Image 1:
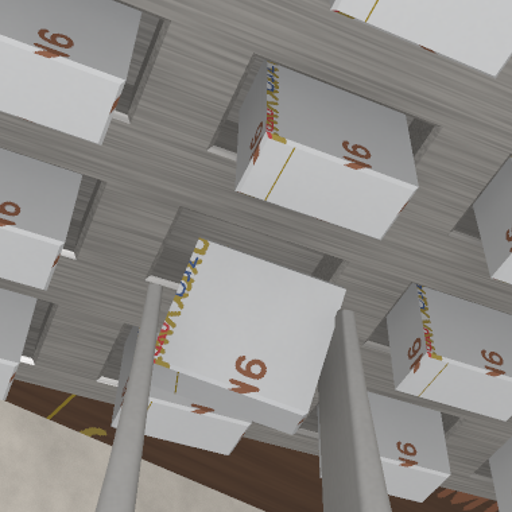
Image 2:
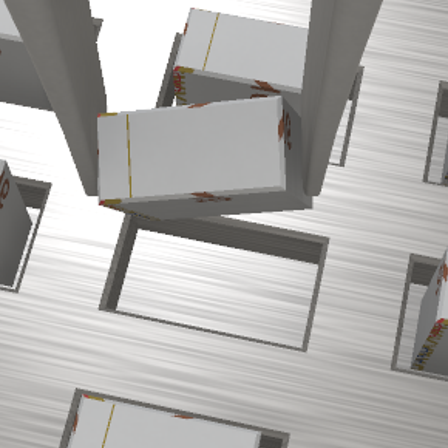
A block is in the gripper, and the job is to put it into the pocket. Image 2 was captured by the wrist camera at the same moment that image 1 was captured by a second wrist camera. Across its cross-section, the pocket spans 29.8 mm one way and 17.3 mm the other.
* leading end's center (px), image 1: (268, 276)
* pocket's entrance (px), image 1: (246, 271)
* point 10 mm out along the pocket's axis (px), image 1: (244, 312)
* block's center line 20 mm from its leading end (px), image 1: (227, 389)
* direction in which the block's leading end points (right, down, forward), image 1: [0.29, -0.83, 0.47]
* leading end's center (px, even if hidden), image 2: (229, 175)
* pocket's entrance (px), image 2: (215, 273)
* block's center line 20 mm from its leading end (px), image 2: (190, 153)
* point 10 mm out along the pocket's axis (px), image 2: (214, 245)
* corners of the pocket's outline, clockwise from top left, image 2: (133, 203), (323, 241), (302, 346), (104, 305)
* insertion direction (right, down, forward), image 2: [0.00, 0.35, 0.94]
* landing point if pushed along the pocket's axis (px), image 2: (229, 210)
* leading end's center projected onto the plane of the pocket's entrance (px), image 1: (269, 229)
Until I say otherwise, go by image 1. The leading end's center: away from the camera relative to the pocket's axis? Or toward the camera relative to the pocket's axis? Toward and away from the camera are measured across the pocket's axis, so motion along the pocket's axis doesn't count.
toward
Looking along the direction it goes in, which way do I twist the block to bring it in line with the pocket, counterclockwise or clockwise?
Twist it 12° clockwise.
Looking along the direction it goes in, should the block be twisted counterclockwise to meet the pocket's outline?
No.
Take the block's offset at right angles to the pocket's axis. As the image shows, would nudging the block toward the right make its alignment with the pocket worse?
Yes
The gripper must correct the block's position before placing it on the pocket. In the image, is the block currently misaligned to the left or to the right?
To the right
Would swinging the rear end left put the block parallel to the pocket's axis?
no
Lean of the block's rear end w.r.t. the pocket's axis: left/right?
left
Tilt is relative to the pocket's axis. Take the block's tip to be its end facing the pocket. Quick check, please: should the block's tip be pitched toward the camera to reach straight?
No
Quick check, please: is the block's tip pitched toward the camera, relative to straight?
Yes
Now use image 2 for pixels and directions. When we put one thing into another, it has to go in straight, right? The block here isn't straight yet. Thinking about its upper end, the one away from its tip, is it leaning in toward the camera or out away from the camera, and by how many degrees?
In toward the camera, 20 degrees.
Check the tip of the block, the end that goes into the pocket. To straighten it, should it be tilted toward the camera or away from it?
Toward the camera
